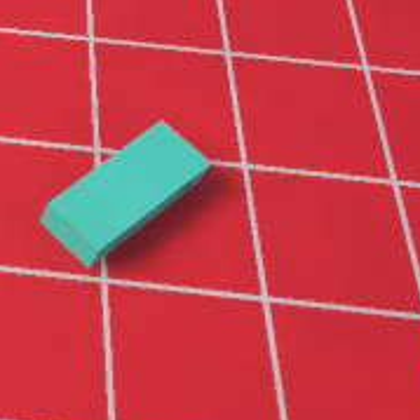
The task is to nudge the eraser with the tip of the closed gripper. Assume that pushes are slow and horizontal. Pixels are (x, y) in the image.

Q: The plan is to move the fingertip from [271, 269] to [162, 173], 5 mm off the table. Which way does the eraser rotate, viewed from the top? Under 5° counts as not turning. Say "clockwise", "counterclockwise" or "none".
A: counterclockwise
